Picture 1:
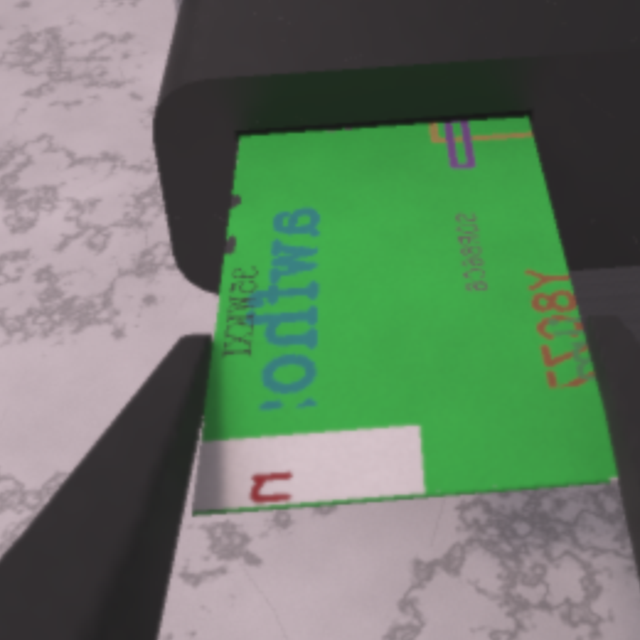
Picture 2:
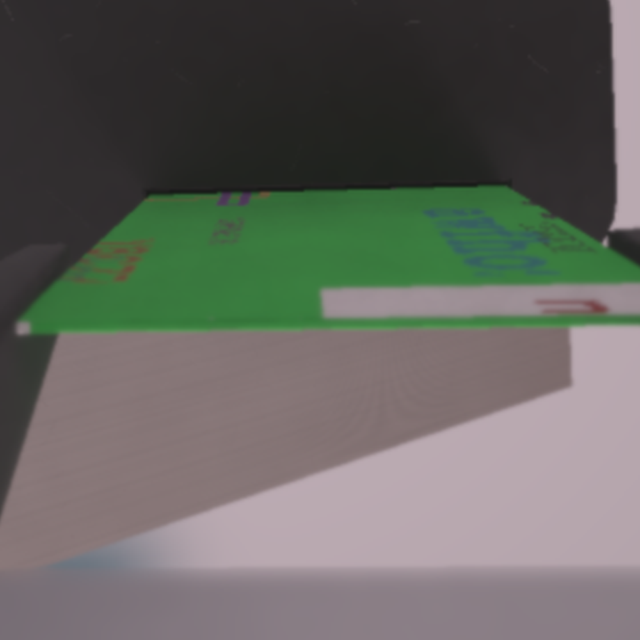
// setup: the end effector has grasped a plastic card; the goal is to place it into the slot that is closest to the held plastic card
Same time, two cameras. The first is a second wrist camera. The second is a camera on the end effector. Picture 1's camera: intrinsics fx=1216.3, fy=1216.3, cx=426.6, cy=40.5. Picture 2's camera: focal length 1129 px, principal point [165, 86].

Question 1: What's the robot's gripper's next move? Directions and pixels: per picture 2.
It's lined up and straight, so slide it straight in.
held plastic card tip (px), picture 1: [384, 128]
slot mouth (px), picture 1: [385, 127]
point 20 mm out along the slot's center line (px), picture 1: [390, 189]
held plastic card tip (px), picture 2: [324, 193]
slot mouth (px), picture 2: [323, 193]
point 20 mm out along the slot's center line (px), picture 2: [325, 211]
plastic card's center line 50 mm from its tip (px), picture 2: [335, 247]
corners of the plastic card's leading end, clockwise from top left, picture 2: [158, 195], [496, 186], [496, 192], [159, 200]
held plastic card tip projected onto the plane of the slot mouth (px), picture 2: [324, 193]
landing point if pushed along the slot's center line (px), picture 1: [384, 127]
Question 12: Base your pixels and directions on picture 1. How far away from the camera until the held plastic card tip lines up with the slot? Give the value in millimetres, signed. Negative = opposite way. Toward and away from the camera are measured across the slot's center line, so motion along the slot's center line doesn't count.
0
